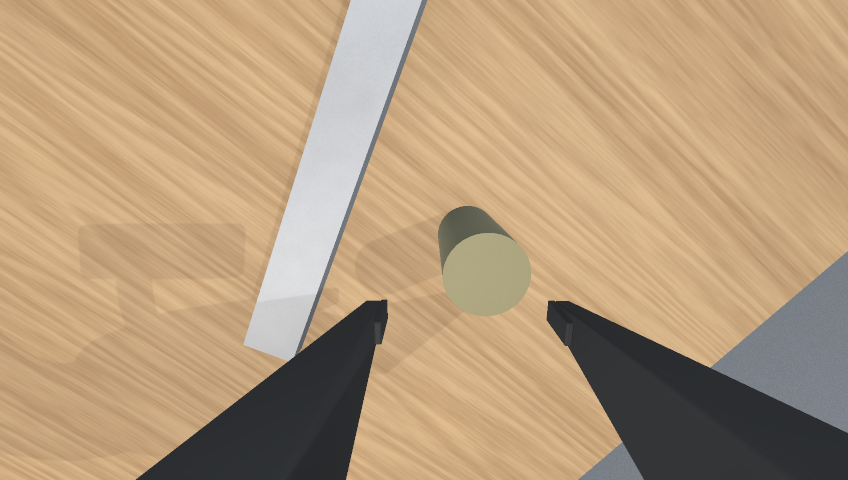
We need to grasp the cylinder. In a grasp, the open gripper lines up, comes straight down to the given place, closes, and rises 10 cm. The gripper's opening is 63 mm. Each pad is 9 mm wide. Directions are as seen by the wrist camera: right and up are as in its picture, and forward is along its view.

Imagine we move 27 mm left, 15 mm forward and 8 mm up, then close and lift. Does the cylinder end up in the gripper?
No

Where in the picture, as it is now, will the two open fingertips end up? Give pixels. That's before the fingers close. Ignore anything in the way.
[331, 285] and [473, 285]
